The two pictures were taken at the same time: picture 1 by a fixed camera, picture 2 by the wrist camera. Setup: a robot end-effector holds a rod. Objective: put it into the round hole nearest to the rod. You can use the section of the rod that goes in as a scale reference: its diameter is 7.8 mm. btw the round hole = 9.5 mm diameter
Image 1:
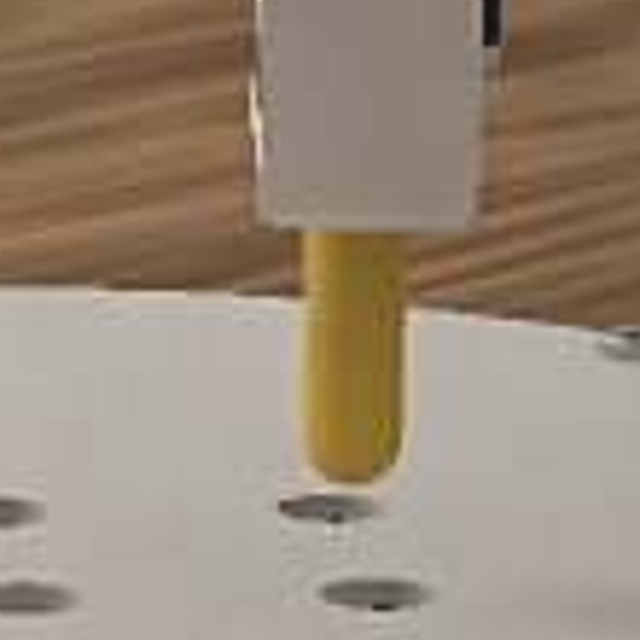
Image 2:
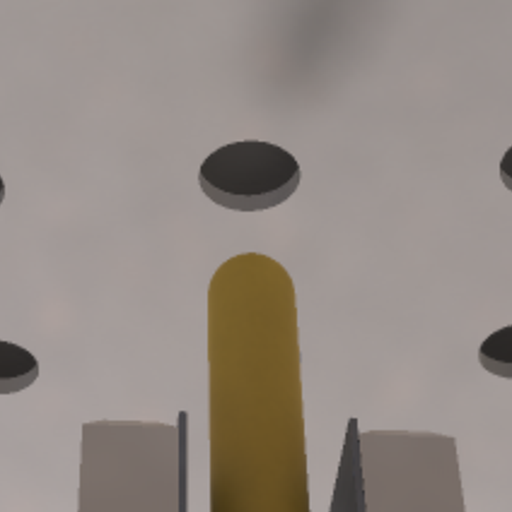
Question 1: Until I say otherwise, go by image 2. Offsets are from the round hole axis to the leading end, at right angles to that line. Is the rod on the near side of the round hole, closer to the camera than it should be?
No
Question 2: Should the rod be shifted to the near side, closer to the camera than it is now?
Yes
